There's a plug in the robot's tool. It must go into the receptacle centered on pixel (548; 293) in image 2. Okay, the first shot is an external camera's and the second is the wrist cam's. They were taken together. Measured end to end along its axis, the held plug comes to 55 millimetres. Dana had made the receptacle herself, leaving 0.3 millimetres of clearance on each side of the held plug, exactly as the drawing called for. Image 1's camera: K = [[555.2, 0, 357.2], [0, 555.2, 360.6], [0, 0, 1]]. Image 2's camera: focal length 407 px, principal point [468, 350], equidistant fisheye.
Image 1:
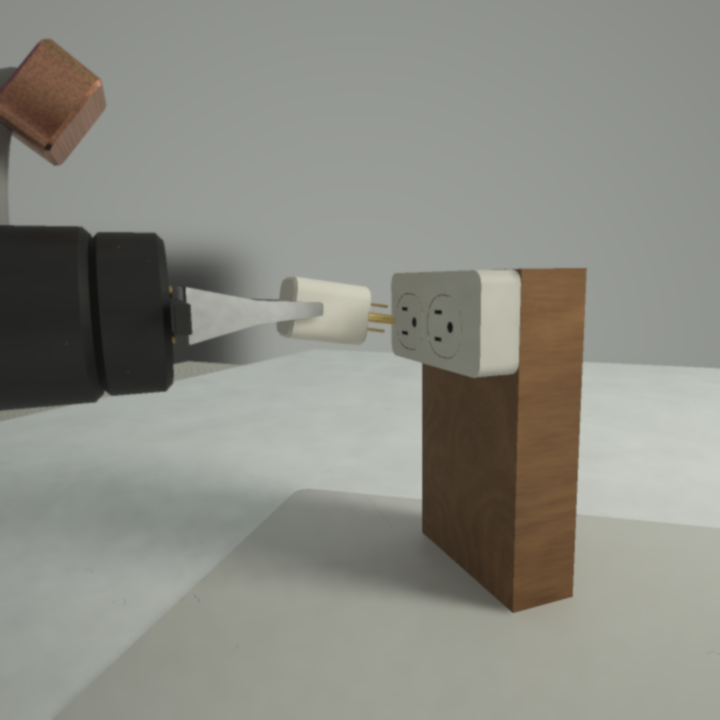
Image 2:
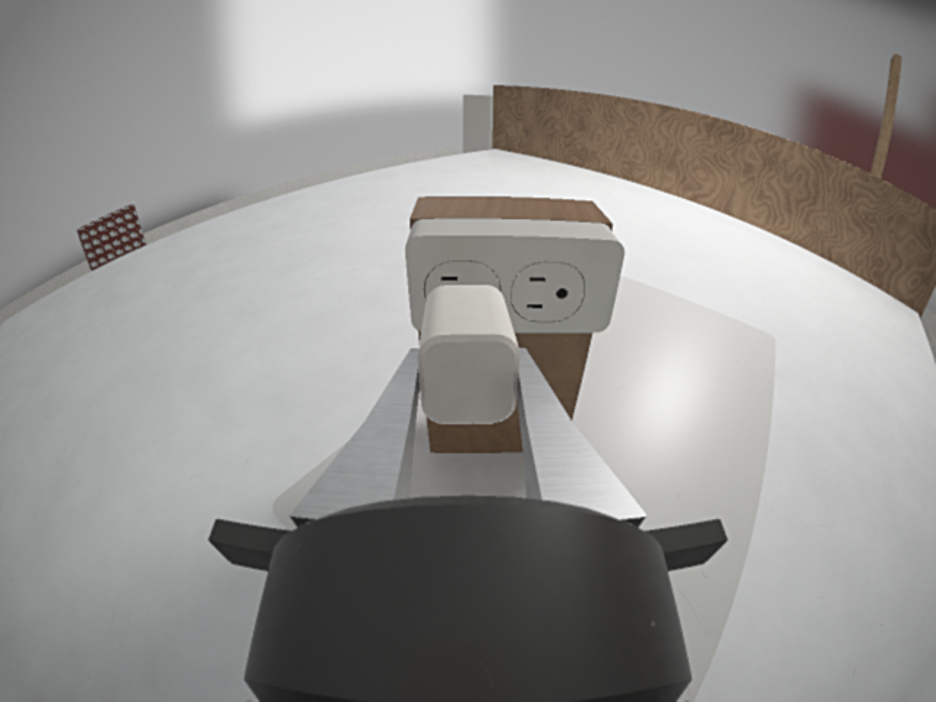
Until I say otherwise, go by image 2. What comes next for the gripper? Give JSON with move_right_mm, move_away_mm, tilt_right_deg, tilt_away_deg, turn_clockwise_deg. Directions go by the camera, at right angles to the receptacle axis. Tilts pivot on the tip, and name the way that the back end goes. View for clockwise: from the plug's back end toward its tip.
{"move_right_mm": 33.8, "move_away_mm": 8.3, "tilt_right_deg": -4, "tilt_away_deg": 8, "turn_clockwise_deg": 0}
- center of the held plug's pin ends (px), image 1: [388, 319]
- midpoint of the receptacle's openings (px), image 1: [443, 326]
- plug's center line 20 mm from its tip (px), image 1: [352, 314]
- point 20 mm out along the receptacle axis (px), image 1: [404, 328]
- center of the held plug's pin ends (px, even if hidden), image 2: [463, 304]
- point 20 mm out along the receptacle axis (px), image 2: [556, 320]
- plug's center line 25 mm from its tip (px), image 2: [465, 334]
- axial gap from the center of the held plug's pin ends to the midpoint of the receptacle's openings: 12 mm
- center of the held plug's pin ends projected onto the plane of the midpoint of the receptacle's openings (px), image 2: [464, 288]
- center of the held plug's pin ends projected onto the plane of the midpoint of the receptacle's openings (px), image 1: [409, 318]

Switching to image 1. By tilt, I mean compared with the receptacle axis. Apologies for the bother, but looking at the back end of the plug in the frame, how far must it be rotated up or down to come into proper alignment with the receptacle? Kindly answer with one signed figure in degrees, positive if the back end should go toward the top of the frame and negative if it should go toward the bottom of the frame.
-9°

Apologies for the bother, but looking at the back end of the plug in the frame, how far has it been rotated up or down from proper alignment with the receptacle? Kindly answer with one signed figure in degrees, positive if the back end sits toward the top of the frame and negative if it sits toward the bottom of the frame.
+9°
